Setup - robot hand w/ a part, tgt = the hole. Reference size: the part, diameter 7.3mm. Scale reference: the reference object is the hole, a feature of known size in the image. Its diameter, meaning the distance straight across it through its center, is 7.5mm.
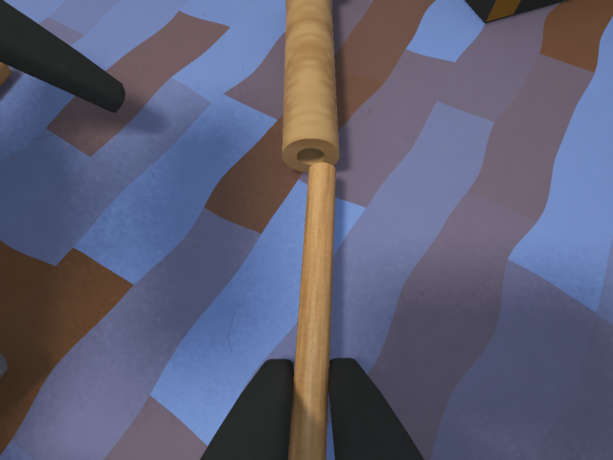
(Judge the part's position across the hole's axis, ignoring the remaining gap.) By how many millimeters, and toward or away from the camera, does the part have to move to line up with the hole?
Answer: 1.1 mm toward the camera.

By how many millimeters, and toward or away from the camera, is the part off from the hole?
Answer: 1.1 mm away from the camera.

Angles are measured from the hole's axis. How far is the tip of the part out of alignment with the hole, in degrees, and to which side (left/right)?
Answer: 4 degrees, right

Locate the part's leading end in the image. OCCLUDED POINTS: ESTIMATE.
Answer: [322, 167]

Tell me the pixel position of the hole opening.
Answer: [310, 156]

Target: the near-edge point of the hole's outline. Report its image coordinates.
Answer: [310, 148]

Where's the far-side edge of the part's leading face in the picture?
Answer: [322, 172]

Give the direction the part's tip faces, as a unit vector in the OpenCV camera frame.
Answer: [0.06, -0.91, 0.42]

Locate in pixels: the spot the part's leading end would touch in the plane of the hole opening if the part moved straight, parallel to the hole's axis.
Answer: [322, 158]

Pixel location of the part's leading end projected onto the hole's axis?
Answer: [310, 165]

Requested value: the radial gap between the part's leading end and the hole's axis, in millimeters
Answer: 3.3

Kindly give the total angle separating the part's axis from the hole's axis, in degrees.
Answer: 4
